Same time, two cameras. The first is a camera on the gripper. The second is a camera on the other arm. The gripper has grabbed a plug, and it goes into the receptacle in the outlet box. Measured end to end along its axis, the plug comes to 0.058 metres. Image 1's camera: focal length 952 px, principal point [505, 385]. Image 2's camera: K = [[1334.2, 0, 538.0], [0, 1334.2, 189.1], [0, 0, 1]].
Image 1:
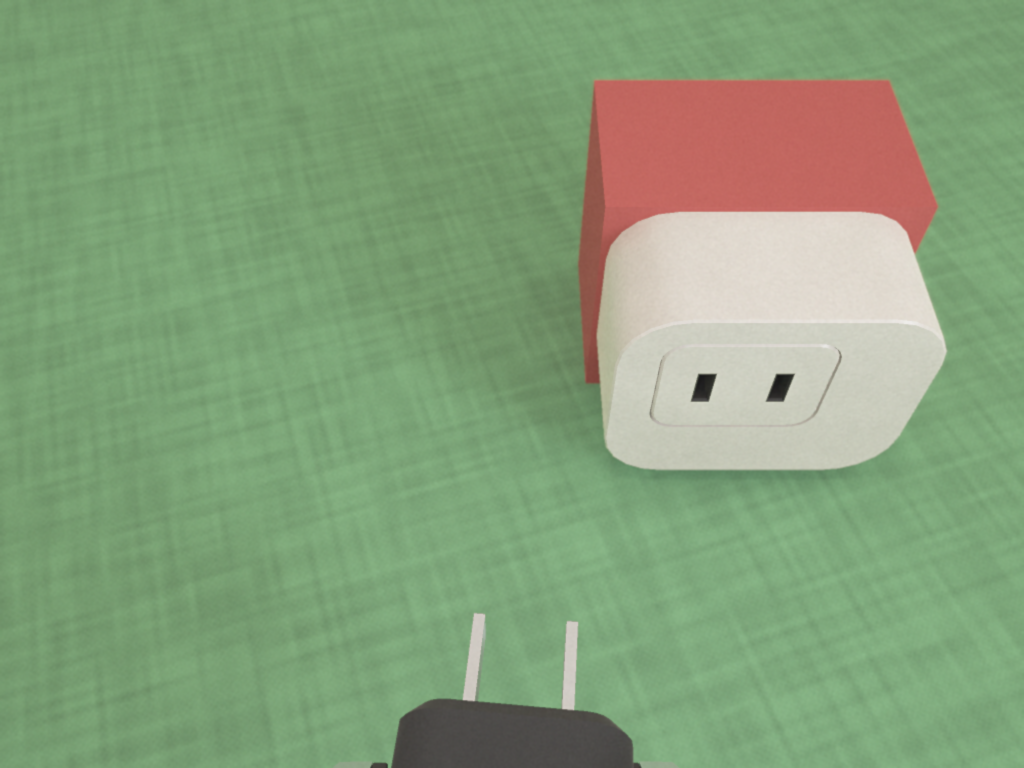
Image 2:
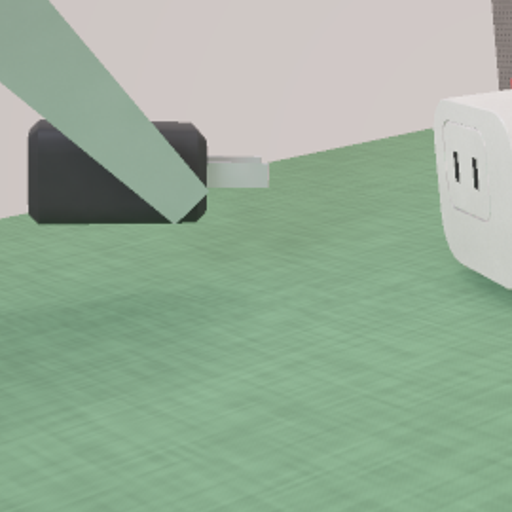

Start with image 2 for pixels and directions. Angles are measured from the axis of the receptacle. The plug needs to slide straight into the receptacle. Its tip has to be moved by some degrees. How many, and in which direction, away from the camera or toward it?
4 degrees, away from the camera.

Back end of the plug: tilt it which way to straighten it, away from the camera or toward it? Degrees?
Toward the camera, 4°

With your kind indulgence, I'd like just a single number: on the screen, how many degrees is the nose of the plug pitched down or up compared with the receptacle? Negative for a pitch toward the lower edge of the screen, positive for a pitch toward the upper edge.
-9°

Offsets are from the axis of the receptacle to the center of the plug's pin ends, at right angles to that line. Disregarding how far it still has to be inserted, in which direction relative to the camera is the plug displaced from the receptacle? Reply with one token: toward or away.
away

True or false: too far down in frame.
False

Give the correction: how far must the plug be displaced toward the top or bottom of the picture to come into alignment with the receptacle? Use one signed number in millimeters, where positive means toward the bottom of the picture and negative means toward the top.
+7.6 mm

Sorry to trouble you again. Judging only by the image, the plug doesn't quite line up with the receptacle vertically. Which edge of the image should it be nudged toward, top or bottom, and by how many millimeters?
Bottom, 7.6 mm
